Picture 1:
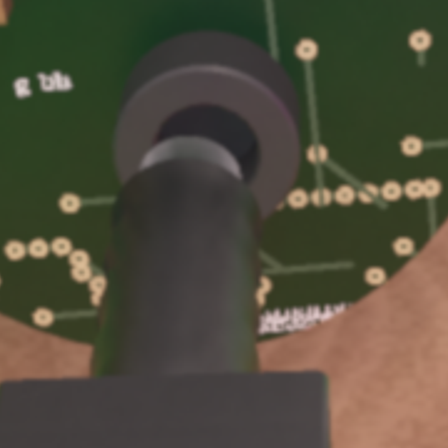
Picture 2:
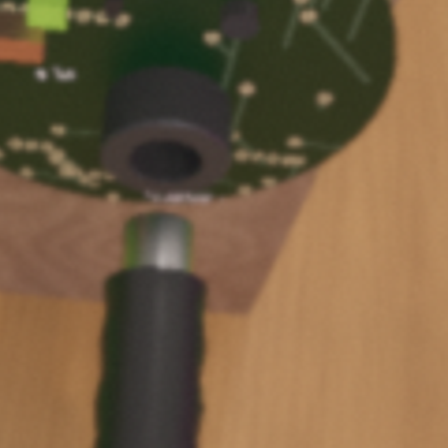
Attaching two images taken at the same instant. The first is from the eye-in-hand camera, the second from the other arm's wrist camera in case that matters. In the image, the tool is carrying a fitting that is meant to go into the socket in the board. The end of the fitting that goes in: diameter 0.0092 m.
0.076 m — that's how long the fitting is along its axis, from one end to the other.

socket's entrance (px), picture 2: (165, 162)
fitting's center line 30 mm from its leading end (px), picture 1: (175, 364)

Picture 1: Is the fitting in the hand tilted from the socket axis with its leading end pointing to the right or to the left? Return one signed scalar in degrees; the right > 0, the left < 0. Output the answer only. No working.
-1
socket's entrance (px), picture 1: (206, 154)
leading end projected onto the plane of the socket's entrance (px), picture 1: (196, 127)

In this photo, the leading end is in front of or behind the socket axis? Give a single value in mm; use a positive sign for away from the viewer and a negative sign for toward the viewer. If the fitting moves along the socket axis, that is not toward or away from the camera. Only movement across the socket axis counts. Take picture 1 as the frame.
-2.6

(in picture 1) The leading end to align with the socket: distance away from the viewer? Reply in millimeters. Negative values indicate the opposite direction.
2.6

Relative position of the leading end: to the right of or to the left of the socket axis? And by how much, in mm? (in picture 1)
left, 1.2 mm

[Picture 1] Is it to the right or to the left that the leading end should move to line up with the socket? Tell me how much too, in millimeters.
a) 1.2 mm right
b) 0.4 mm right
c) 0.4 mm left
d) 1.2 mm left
a
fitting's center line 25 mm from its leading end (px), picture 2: (147, 422)
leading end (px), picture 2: (159, 227)
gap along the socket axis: 11.8 mm
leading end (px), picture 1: (190, 180)
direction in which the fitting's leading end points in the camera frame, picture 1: [-0.05, -0.55, 0.83]

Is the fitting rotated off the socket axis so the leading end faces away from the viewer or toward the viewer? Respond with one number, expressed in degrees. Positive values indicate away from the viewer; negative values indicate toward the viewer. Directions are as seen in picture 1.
-3

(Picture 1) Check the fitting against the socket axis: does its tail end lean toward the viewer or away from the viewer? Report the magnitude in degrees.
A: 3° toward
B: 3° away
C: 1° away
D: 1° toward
B
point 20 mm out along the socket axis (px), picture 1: (196, 250)
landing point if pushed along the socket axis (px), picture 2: (163, 149)
